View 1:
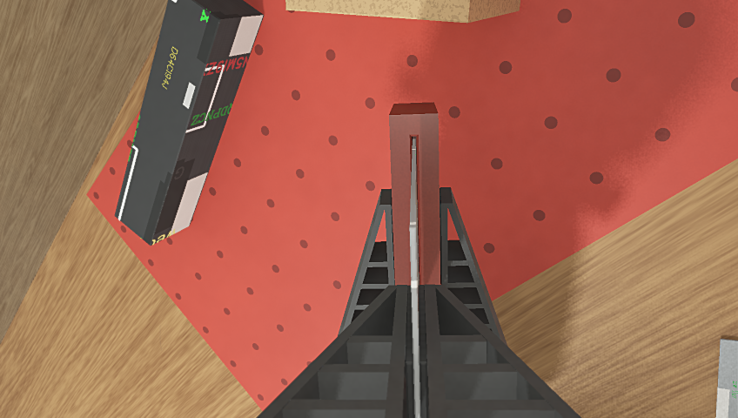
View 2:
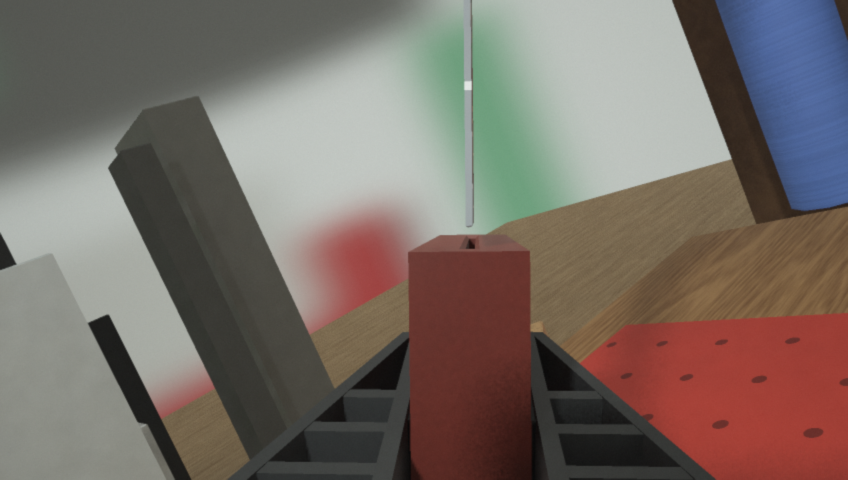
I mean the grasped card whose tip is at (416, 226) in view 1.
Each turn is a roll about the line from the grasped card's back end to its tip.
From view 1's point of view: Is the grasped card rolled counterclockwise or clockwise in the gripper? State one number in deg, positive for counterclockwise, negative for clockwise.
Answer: 0
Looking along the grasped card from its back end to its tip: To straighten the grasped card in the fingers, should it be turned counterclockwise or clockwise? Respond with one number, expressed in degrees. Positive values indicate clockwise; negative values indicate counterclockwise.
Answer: 0
